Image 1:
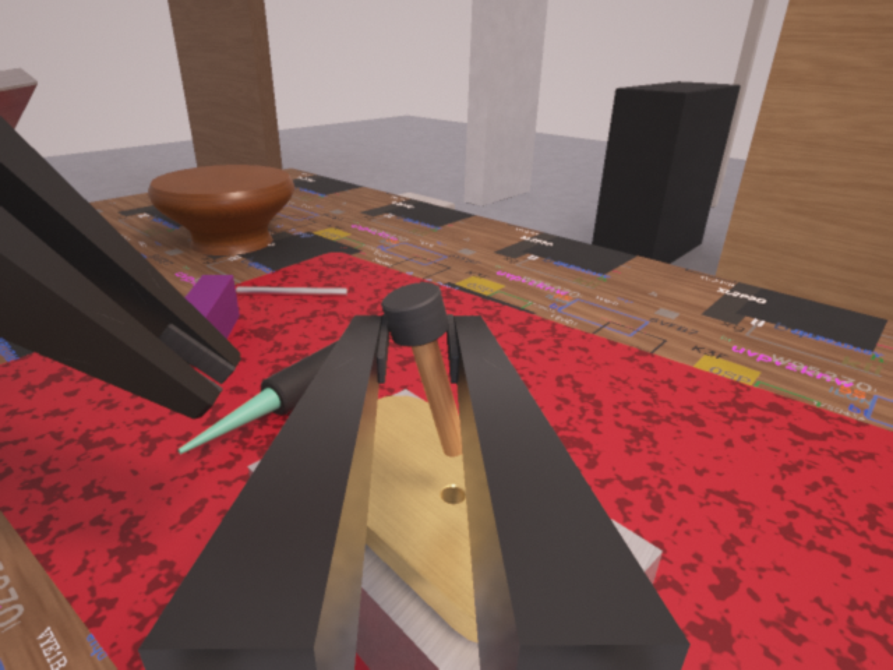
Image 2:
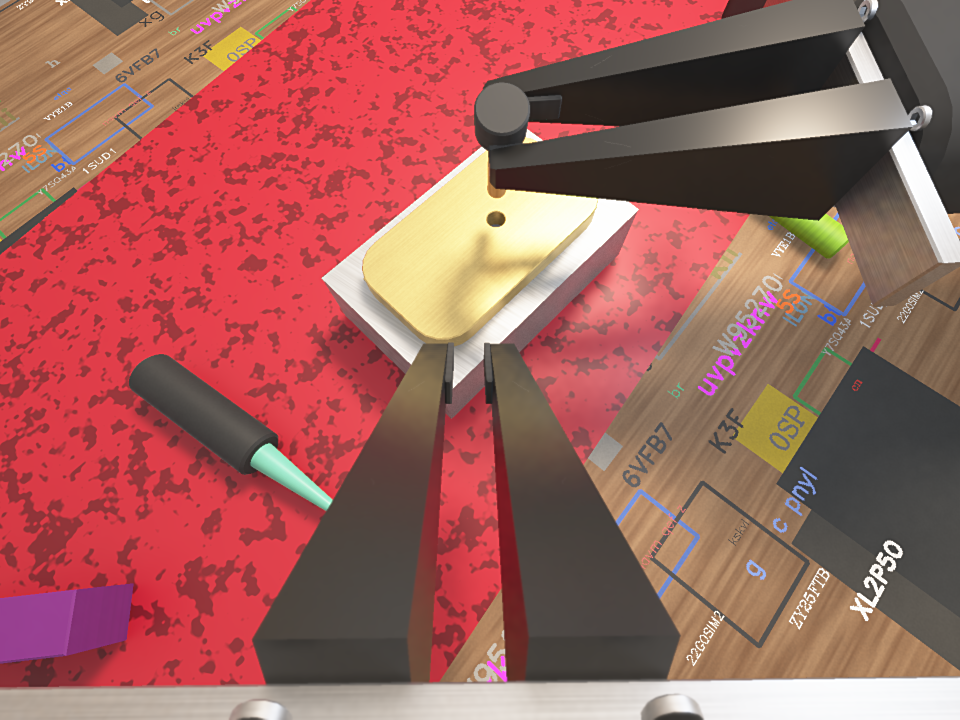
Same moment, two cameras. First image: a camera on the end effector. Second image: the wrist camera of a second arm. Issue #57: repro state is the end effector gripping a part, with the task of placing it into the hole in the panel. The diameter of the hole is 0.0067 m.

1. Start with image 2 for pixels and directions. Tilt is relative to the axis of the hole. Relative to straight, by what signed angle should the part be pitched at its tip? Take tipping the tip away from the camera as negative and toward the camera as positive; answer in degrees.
+15°
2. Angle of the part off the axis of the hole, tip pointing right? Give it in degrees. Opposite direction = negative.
-1
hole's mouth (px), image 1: (452,494)
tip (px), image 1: (455,448)
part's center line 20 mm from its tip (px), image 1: (436,384)
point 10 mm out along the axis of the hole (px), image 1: (454,465)
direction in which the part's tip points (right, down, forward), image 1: [0.24, 0.86, 0.46]
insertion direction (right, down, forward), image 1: [-0.01, 0.88, 0.47]
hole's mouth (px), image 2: (495,219)
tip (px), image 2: (496,189)
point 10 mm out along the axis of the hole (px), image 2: (496,200)
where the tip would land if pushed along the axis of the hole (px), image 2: (496,218)
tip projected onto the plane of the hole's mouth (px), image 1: (453,494)
